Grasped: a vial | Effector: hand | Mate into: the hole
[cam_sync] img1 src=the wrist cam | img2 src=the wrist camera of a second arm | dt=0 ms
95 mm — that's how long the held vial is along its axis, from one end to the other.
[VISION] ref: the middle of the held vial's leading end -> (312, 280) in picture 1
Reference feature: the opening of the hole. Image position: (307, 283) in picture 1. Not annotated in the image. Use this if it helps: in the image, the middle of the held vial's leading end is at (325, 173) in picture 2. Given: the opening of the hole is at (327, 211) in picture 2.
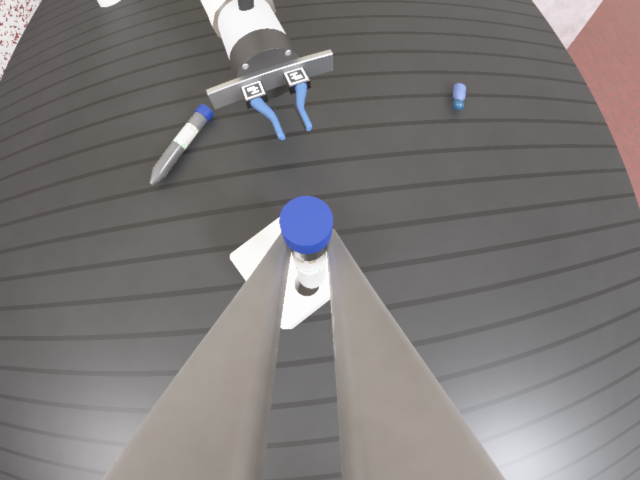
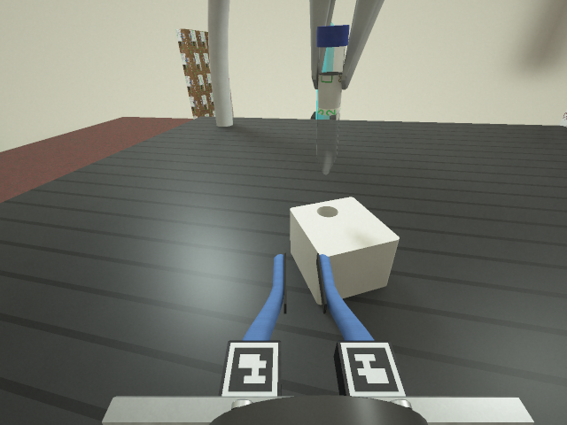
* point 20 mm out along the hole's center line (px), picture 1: (305, 279)
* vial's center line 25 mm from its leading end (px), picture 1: (311, 270)
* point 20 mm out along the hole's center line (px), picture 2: (329, 190)
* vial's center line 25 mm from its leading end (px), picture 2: (327, 143)
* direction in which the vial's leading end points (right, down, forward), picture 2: [0.05, 0.81, 0.59]
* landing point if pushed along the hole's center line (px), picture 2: (323, 209)
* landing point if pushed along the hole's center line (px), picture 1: (313, 286)
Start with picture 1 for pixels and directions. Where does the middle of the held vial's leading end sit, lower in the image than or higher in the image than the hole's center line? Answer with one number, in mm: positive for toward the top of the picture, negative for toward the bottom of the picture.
-2
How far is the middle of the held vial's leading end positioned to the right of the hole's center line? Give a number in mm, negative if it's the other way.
+4
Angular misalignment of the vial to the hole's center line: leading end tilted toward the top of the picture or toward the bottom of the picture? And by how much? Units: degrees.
4° down
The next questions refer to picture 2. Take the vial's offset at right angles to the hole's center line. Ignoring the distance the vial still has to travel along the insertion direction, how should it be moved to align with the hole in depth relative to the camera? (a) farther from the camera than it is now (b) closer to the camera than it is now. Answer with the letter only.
b
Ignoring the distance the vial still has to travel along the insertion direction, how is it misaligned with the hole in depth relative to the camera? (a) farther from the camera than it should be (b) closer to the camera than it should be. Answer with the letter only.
a
